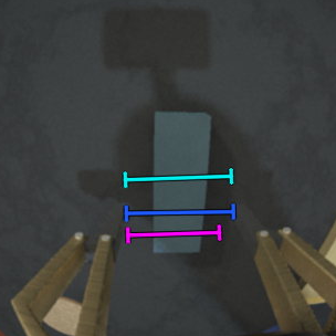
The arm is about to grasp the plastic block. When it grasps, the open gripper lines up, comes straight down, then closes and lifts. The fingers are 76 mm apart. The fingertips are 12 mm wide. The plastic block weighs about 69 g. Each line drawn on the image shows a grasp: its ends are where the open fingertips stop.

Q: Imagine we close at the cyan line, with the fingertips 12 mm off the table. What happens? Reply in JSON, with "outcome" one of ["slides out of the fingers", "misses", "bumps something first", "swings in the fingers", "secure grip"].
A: {"outcome": "secure grip"}
